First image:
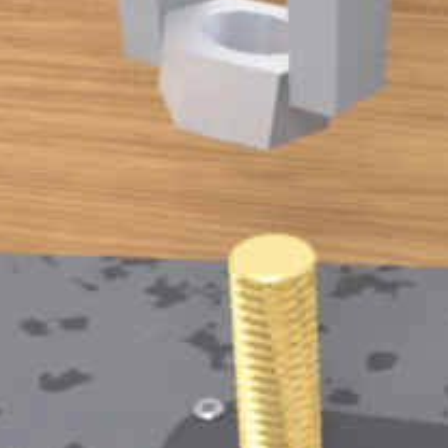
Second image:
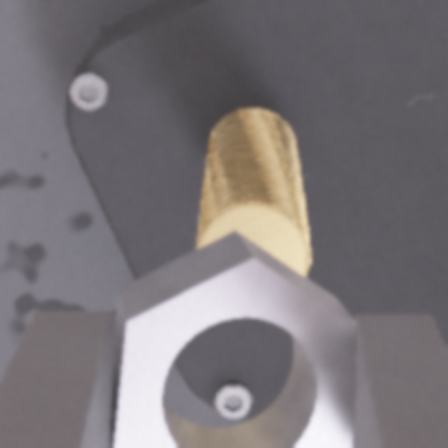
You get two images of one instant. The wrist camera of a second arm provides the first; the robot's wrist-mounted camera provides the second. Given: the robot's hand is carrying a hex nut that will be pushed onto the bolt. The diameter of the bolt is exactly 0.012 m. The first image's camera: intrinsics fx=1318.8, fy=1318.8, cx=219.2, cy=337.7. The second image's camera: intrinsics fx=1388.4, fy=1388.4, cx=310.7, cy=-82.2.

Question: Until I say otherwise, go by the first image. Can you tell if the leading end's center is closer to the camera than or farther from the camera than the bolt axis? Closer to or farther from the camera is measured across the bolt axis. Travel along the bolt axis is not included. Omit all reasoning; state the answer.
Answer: farther
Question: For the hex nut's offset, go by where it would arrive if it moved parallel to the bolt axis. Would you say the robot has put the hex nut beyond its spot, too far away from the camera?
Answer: Yes
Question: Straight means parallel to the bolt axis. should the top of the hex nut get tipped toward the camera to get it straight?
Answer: no
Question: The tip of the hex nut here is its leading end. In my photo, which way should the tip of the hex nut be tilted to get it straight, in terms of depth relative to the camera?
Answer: Toward the camera
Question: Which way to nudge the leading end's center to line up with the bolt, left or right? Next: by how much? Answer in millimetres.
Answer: right, 2.8 mm
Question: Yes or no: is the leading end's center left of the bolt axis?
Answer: yes
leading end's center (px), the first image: [242, 108]
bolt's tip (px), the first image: [271, 255]
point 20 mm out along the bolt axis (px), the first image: [265, 118]
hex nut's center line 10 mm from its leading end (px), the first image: [253, 34]
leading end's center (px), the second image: [222, 355]
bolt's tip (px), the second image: [253, 259]
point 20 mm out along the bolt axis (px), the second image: [254, 338]
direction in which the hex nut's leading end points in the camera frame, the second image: [-0.20, -0.01, 0.98]
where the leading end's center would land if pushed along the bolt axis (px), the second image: [226, 270]
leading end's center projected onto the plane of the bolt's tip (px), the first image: [250, 253]
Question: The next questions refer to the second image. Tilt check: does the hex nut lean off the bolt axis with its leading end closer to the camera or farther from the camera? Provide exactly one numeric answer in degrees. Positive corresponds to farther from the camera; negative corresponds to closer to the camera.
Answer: 6
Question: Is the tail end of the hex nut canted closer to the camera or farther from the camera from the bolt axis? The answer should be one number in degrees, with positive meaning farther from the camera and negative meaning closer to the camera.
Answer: -6
